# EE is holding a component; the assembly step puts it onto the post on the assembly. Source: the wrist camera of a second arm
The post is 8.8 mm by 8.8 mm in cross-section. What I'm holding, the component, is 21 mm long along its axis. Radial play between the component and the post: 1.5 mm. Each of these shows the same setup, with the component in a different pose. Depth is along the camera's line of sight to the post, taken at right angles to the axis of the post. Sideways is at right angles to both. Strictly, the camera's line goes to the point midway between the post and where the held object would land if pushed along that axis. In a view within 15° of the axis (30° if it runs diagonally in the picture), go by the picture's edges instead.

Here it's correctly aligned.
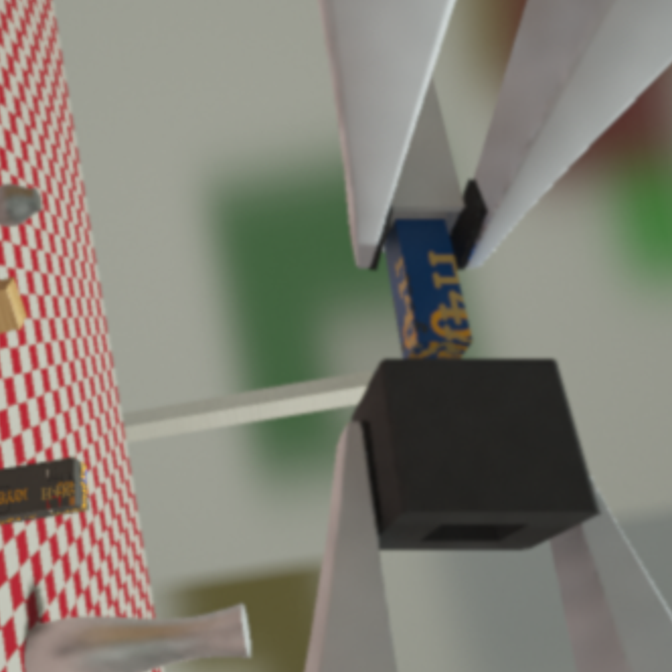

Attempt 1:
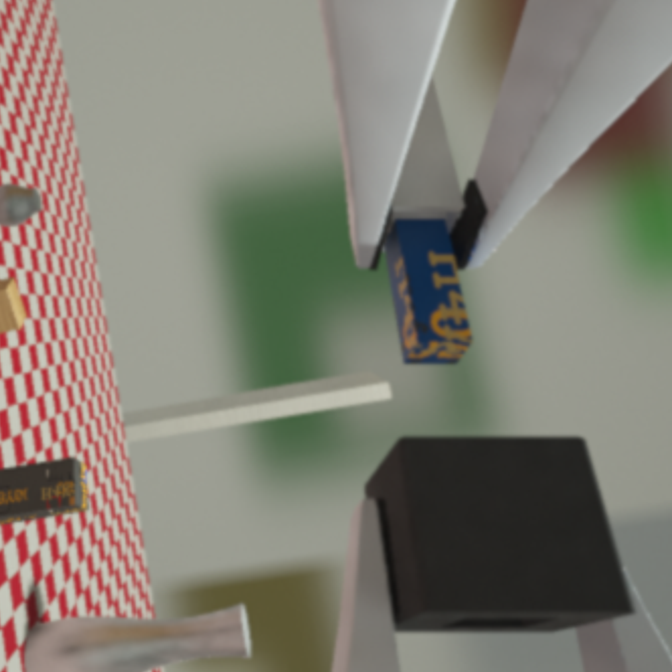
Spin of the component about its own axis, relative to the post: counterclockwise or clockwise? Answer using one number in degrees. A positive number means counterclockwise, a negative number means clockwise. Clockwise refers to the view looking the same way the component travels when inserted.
0.0
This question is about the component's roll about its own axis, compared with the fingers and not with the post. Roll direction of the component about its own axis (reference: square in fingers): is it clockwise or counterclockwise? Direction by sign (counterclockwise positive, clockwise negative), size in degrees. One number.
0.0
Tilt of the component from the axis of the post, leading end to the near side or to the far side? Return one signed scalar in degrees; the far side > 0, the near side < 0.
0.0
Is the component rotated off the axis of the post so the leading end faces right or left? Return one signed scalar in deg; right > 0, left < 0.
+0.1
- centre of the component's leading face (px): (464, 463)
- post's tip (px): (437, 353)
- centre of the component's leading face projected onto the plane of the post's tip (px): (442, 353)
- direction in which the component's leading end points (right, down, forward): [0.00, -0.84, 0.54]
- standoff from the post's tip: 17.7 mm

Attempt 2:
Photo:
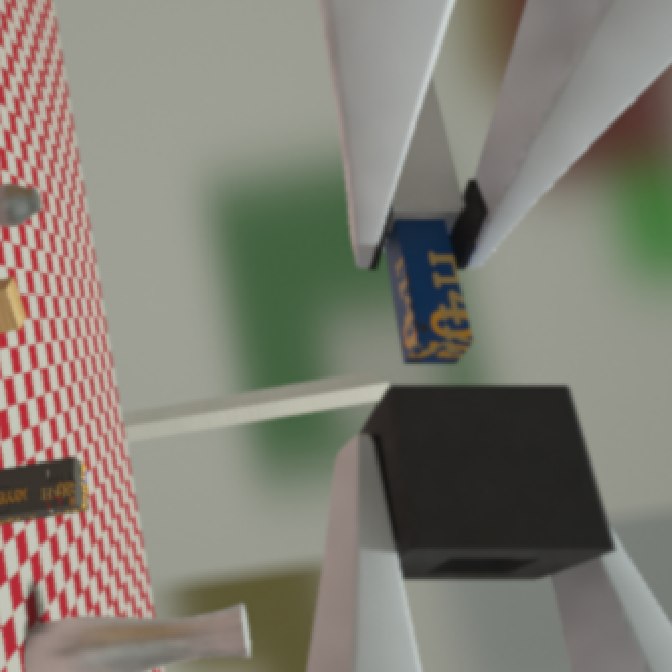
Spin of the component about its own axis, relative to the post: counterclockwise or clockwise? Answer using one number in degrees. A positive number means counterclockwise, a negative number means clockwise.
0.0
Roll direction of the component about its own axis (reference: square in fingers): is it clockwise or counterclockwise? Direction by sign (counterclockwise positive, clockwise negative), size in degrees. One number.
+15.5
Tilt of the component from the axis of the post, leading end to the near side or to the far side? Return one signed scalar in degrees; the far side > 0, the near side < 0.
-0.3
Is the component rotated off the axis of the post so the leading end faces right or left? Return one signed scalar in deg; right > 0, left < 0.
+0.2
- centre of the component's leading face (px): (452, 415)
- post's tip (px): (437, 353)
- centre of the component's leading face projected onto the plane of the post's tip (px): (439, 349)
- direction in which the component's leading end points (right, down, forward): [0.00, -0.85, 0.53]
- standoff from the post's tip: 10.8 mm

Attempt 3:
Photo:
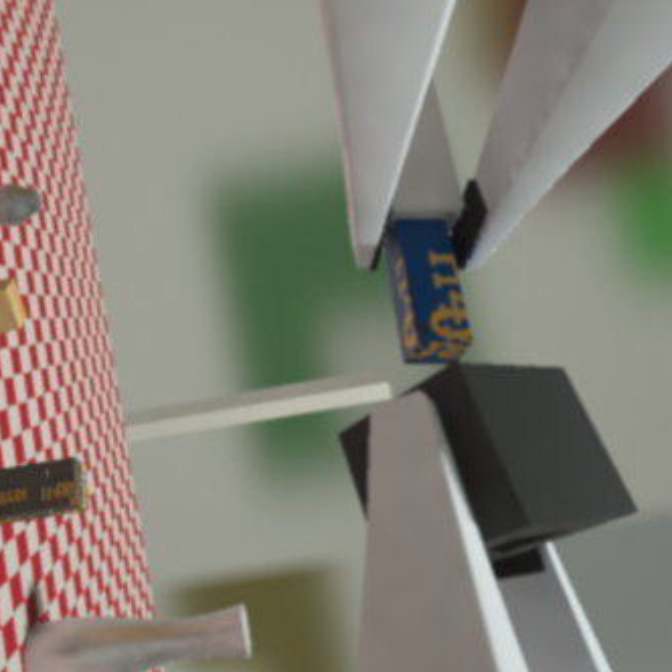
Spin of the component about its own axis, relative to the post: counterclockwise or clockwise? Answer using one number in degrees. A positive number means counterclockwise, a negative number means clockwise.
-29.6
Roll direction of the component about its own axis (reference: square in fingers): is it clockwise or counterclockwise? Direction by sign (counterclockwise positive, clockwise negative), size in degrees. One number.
+24.2
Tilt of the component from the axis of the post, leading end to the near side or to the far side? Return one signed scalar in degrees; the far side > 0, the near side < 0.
-4.4
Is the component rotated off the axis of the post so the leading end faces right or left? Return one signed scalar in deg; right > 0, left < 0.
-11.4
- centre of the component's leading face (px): (448, 401)
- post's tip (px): (437, 353)
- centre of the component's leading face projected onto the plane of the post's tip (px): (437, 346)
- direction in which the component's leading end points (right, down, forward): [-0.21, -0.83, 0.52]
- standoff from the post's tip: 9.1 mm

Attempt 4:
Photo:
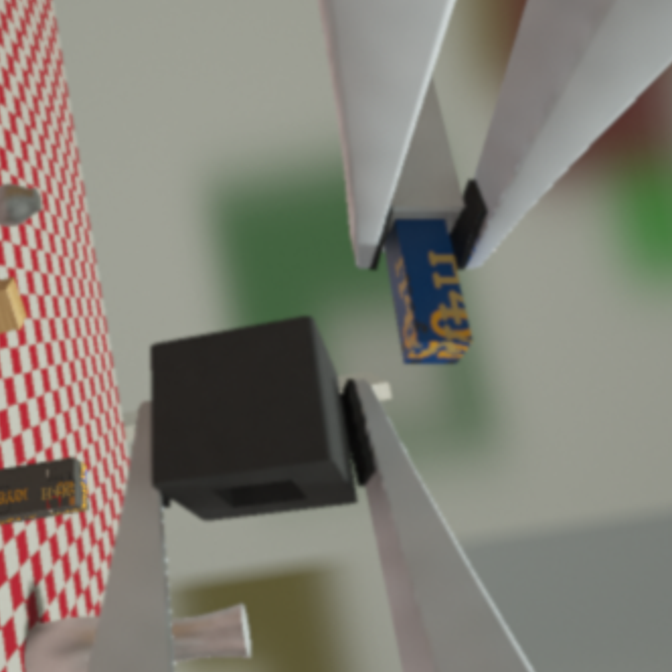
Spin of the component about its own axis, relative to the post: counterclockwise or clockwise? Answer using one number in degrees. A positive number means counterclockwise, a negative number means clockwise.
+17.9
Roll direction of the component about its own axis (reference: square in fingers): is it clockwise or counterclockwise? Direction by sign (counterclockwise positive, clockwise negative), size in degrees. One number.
+17.9
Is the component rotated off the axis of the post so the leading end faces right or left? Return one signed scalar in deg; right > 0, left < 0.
-2.5
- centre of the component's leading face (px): (249, 361)
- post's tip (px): (437, 353)
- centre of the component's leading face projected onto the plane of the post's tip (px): (248, 356)
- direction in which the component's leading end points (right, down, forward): [-0.04, -0.84, 0.54]
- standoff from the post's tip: 0.8 mm

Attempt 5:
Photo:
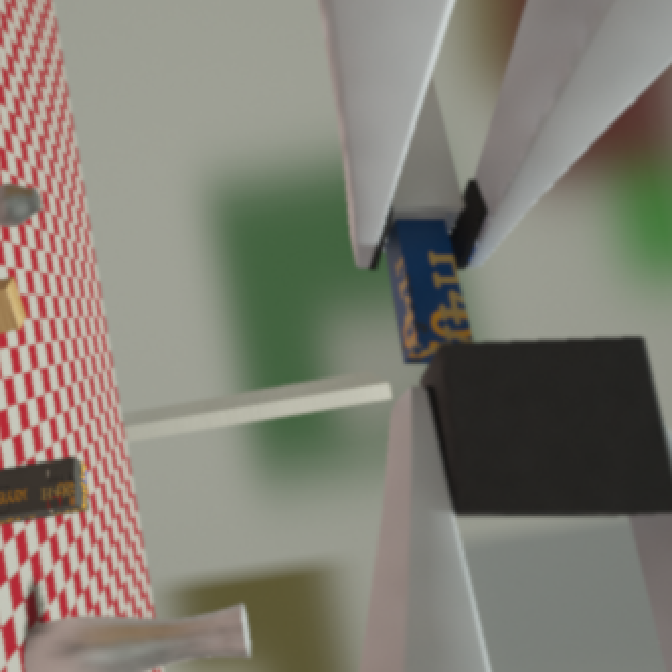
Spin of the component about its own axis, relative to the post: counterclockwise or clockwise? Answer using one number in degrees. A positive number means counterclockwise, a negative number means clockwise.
+9.6
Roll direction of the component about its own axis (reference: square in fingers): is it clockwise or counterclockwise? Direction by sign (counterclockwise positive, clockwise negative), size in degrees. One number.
+17.0
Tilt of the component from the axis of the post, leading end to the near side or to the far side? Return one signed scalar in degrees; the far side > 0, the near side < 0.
-10.4
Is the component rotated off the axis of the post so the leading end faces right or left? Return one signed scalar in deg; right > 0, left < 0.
+4.5
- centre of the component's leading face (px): (518, 360)
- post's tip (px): (437, 353)
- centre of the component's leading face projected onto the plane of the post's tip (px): (509, 325)
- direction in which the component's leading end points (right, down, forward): [0.00, -0.93, 0.36]
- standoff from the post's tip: 5.6 mm
